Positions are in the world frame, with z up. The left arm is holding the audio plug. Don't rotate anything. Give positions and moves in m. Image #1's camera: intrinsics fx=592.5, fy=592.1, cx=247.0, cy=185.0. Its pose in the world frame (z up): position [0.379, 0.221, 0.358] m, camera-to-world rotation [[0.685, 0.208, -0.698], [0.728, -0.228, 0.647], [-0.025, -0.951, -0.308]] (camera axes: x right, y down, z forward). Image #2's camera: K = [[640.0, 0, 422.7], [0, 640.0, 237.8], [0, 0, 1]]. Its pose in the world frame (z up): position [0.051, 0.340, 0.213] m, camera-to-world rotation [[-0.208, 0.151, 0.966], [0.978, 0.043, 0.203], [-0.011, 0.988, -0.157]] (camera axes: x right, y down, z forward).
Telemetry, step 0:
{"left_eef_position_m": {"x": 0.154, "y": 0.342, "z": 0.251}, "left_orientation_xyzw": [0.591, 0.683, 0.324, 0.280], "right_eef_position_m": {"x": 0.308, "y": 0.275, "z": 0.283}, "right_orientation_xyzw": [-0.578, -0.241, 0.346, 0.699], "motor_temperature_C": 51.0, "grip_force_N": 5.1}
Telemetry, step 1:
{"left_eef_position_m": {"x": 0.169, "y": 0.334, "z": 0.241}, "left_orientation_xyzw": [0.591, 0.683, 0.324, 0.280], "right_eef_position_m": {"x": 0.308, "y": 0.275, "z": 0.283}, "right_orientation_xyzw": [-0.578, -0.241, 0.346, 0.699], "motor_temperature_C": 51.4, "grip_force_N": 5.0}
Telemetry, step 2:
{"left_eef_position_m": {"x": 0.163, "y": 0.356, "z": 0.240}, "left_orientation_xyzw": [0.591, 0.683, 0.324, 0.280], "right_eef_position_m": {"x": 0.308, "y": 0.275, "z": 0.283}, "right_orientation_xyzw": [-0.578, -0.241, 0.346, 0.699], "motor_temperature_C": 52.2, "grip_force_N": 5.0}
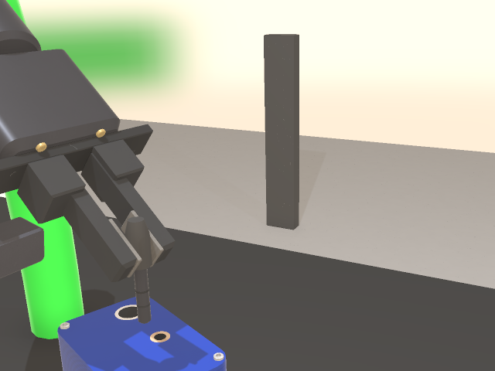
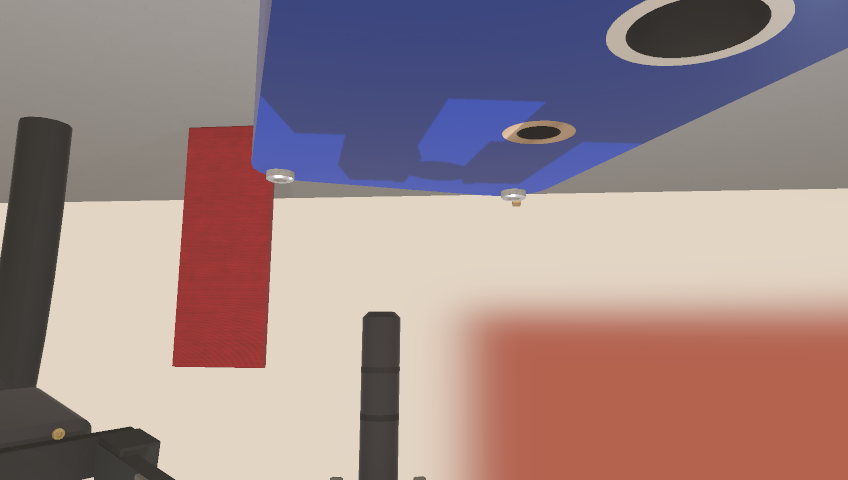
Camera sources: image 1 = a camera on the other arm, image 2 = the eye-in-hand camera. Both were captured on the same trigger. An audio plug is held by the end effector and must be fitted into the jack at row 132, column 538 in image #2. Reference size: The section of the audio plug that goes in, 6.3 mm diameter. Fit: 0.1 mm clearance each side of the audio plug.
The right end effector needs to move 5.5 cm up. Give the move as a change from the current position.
{"x": 0.000, "y": 0.000, "z": 0.055}
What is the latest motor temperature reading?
52.2 C
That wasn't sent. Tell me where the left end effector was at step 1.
{"x": 0.169, "y": 0.334, "z": 0.241}
